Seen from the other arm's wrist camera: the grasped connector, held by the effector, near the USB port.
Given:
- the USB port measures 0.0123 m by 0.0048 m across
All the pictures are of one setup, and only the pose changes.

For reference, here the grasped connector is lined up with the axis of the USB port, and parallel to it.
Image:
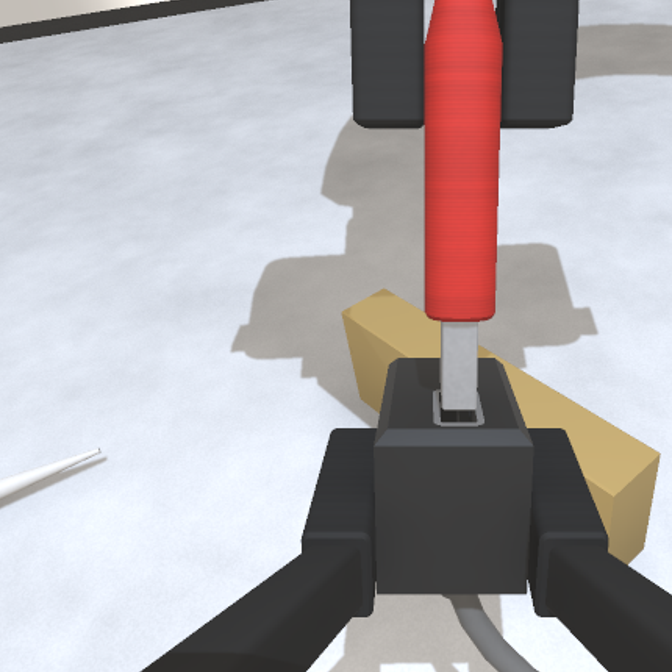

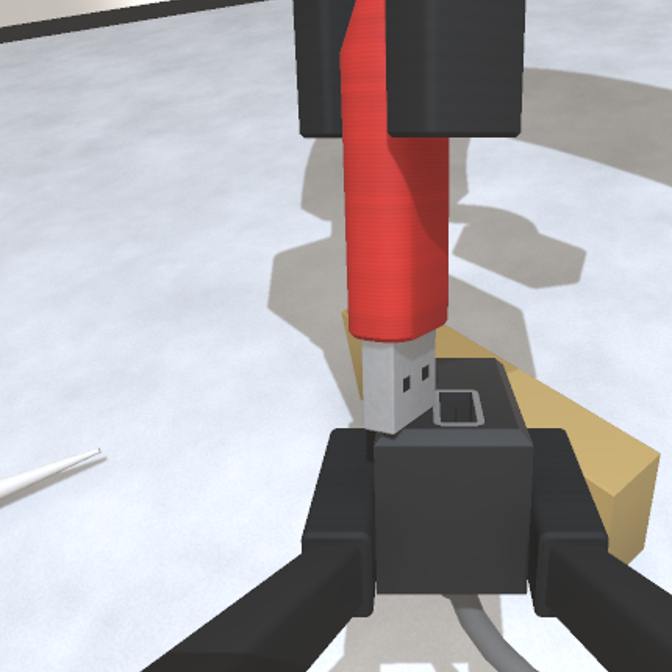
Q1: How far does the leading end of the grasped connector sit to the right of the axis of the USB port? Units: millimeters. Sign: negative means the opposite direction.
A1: -7.5
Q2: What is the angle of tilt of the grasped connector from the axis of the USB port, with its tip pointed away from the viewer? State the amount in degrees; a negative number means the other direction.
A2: 0
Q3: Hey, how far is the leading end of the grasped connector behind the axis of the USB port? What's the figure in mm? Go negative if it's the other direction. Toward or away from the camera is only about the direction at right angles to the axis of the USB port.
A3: -4.4
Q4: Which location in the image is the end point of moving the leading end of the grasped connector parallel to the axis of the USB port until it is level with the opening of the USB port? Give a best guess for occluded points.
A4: [401, 418]

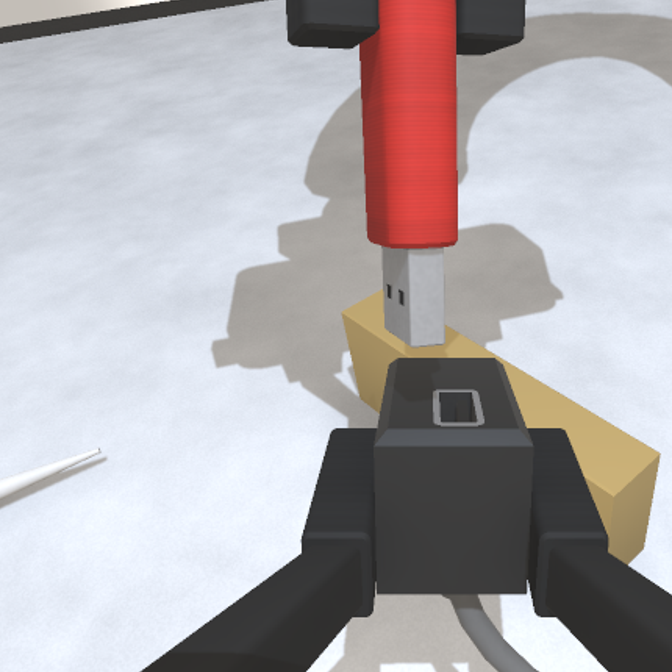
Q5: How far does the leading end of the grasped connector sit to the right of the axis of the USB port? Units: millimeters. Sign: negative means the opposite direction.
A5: -5.9
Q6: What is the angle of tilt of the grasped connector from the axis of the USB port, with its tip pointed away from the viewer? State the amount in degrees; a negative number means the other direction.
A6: -2
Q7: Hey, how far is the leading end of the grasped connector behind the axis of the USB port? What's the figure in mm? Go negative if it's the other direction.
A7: -3.3
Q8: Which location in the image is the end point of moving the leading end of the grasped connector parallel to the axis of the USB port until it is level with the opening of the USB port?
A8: [413, 414]

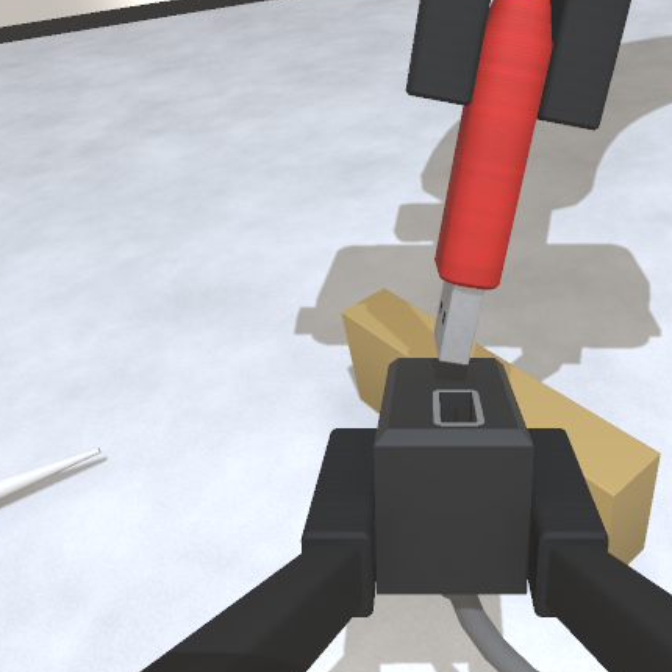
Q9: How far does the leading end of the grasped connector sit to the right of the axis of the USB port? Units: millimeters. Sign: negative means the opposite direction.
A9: -1.1
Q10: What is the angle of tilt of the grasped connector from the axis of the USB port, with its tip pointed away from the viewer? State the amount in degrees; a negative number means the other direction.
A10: 4
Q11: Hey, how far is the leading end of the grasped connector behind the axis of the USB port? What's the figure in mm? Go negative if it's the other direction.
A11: 12.9
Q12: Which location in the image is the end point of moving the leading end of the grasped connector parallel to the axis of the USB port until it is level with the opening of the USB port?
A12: [449, 377]

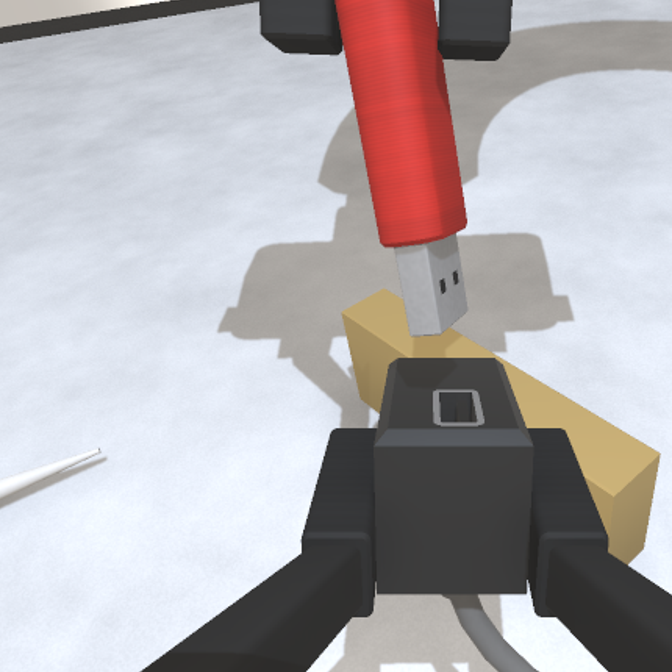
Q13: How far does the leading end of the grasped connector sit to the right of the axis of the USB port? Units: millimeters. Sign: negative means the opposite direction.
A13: -2.4
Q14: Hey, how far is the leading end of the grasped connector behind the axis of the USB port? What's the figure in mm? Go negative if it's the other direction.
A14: 2.3
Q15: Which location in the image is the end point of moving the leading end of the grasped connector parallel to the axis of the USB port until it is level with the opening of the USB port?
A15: [440, 400]

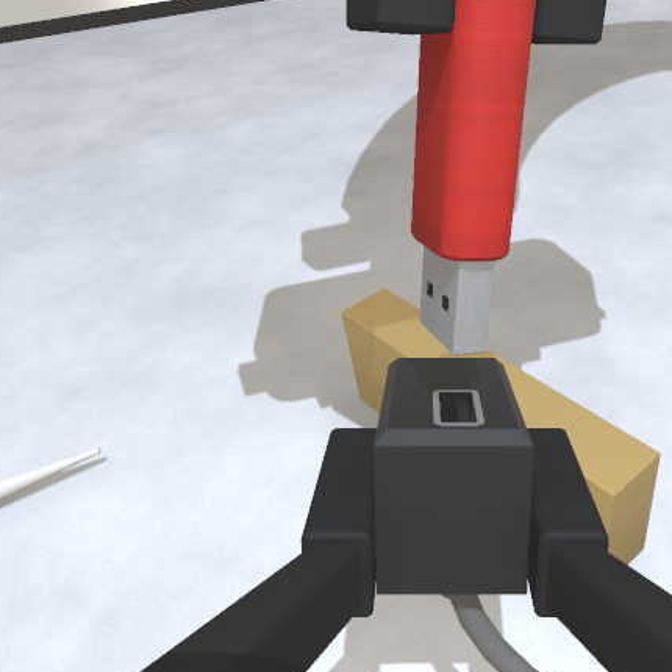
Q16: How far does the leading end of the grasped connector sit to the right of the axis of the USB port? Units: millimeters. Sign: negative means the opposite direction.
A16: -0.9
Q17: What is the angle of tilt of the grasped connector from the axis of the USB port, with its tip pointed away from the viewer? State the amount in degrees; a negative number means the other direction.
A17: 7
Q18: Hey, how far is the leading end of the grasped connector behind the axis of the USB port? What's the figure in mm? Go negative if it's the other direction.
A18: -3.5
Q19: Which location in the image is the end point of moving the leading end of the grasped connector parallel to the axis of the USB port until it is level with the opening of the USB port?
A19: [450, 415]

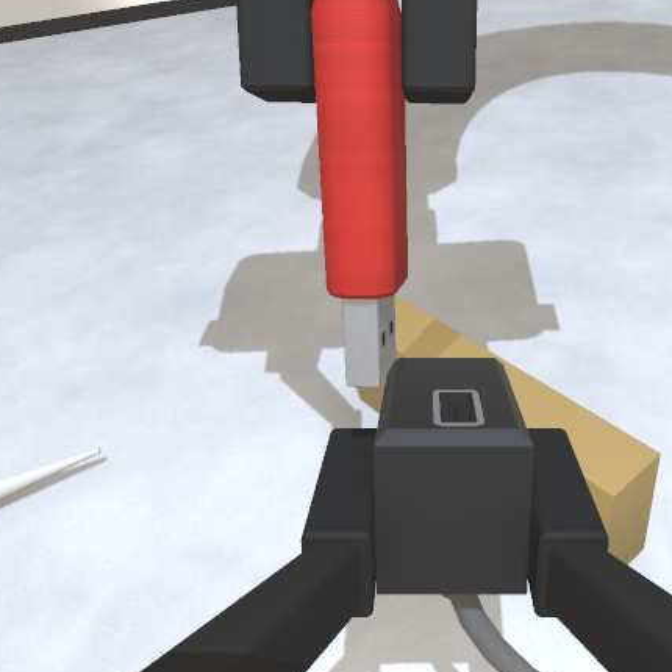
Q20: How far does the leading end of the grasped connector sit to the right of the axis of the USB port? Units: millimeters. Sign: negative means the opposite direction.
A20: -11.6
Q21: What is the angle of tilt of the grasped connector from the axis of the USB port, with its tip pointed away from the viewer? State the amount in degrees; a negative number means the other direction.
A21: 3
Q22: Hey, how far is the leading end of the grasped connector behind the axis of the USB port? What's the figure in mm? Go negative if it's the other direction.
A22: 0.4
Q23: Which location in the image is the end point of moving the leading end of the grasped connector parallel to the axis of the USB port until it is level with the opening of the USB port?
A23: [373, 406]

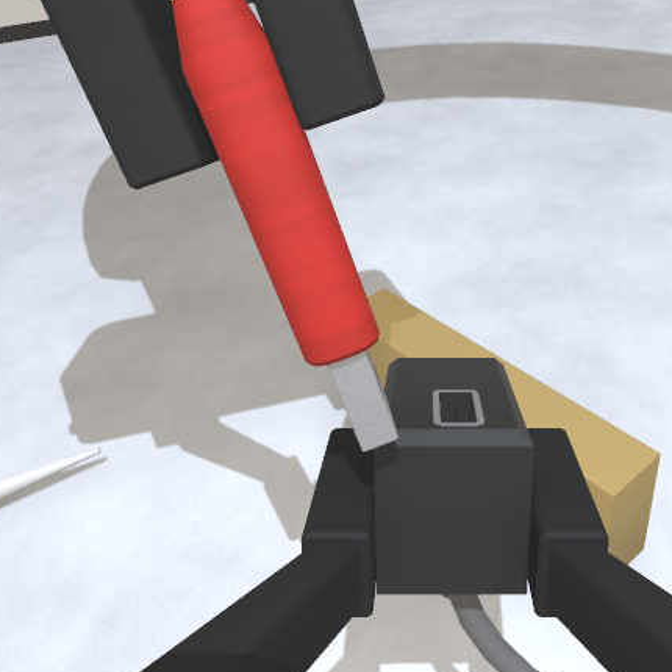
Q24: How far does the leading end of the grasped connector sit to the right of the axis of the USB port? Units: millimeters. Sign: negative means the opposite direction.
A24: -10.6
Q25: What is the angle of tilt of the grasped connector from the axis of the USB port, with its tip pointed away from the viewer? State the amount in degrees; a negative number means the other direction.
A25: 6
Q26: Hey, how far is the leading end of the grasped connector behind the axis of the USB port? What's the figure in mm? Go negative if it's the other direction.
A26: -9.5
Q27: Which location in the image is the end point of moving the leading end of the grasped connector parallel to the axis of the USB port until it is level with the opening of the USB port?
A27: [376, 433]
